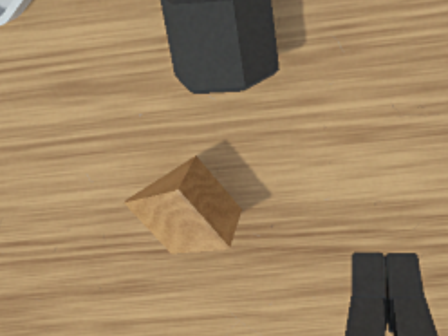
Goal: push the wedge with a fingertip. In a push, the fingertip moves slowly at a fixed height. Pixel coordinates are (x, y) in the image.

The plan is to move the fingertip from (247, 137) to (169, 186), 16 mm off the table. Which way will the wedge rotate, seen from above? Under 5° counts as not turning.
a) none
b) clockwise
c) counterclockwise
c
